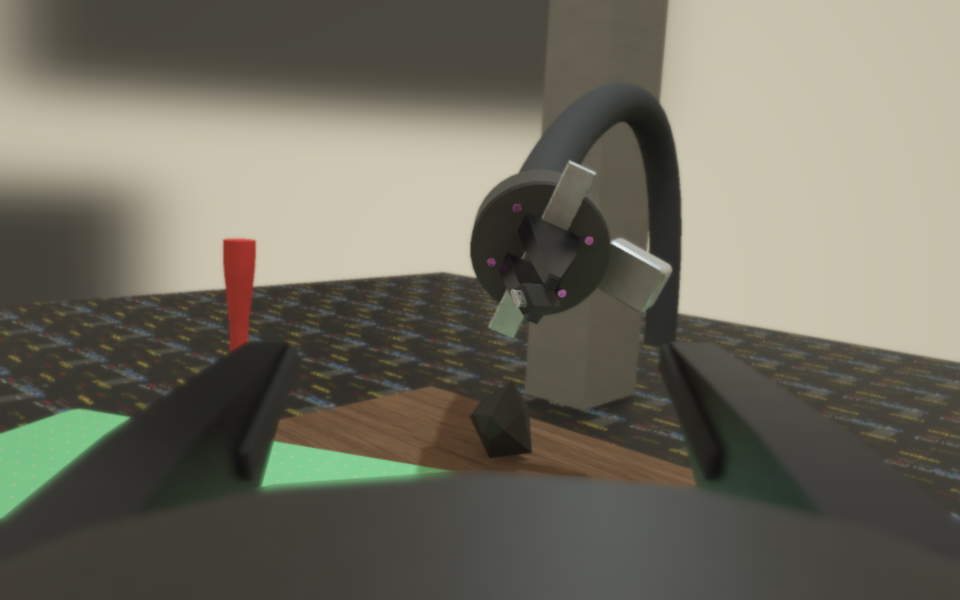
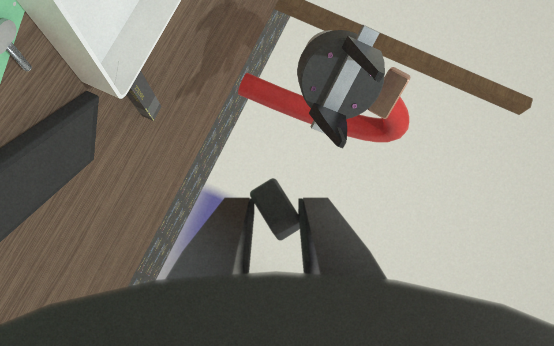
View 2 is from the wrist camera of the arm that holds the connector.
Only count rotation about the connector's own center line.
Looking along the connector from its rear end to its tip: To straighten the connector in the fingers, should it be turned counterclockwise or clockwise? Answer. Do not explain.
clockwise
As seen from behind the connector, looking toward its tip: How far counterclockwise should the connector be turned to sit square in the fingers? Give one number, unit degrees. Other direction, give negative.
-32
